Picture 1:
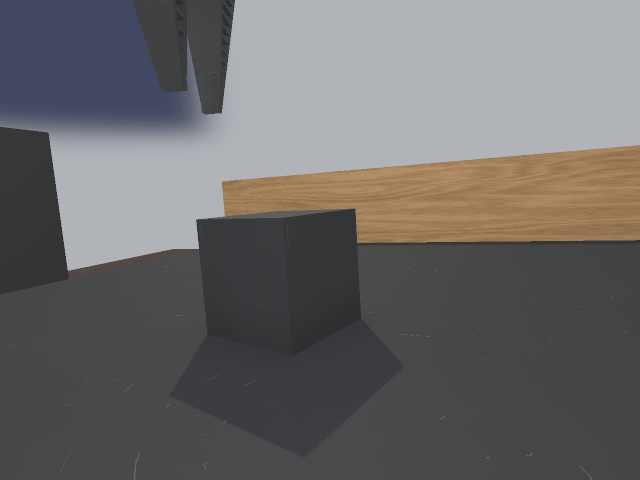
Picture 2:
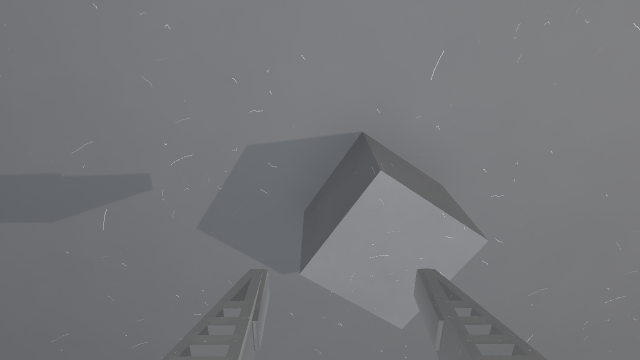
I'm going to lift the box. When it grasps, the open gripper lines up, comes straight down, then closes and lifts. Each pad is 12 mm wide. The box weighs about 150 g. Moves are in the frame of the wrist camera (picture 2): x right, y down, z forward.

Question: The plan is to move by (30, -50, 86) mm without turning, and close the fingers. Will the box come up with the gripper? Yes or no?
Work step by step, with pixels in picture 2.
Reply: Open fingertips: (336, 162) and (425, 163)
Their height above the table: 64 mm
Way in: clear.
The fingers overlap it by 23 mm from their tips.
They meet a corner or a slope.
That's too steep for friction to hold.
Answer: No

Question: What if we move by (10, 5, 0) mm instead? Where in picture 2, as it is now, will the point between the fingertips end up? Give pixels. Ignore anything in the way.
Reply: (369, 295)

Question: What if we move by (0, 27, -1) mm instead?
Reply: (342, 353)

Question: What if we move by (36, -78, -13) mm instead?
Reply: (448, 68)

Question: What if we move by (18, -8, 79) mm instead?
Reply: (364, 231)

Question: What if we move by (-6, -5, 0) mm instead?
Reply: (326, 267)

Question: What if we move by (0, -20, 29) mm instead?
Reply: (338, 220)

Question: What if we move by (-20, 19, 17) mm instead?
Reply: (293, 314)

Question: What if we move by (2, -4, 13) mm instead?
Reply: (345, 264)
